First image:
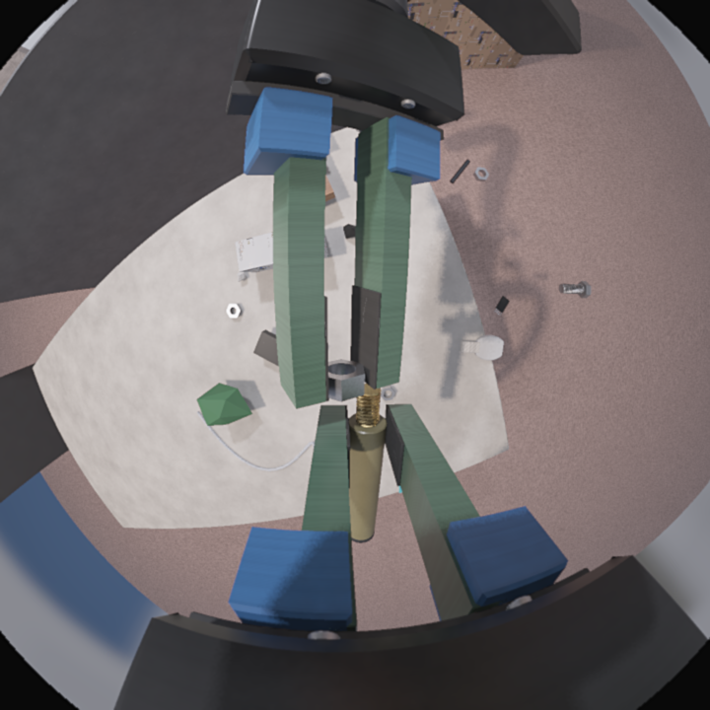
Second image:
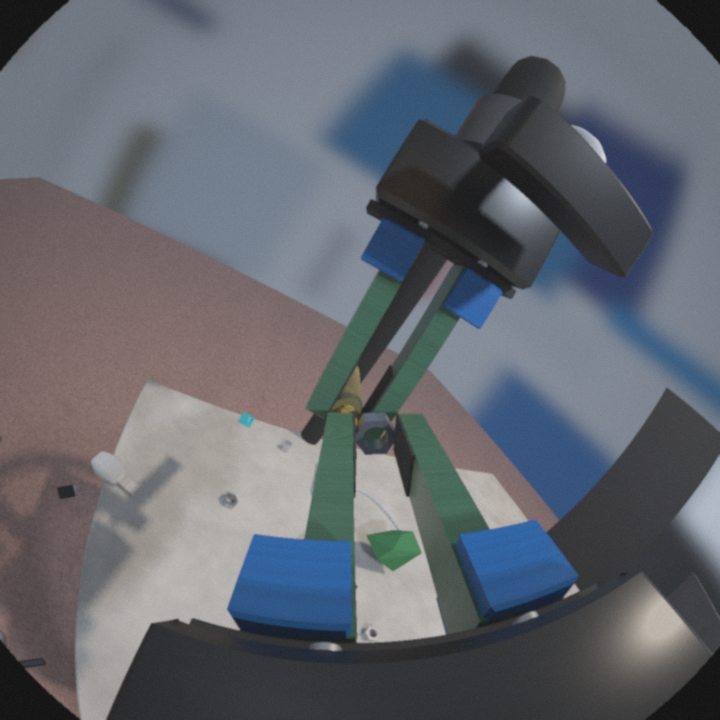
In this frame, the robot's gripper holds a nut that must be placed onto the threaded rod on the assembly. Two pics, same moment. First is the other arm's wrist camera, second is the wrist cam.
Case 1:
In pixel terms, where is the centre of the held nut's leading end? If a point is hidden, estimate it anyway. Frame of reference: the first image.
(341, 389)
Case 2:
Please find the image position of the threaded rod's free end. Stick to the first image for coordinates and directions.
(369, 388)
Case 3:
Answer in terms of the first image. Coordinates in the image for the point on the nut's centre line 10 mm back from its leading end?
(341, 369)
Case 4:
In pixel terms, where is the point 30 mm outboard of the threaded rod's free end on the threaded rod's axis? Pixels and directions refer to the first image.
(371, 327)
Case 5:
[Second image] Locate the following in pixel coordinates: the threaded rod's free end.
(345, 427)
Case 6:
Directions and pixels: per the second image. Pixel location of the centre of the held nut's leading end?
(374, 429)
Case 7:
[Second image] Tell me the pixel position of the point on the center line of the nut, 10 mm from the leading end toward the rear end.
(375, 438)
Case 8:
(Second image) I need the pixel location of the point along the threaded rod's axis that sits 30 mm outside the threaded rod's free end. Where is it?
(344, 455)
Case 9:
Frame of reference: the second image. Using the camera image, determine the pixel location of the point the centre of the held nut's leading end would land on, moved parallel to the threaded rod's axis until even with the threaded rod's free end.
(373, 426)
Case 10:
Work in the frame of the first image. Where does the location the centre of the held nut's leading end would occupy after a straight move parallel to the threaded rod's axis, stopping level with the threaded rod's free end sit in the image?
(341, 396)
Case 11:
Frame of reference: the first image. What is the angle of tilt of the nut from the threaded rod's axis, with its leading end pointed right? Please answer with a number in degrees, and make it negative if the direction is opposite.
0
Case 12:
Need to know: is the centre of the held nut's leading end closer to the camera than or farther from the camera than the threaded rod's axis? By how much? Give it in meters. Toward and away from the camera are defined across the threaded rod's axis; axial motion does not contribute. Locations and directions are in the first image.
Closer, 0.0081 m
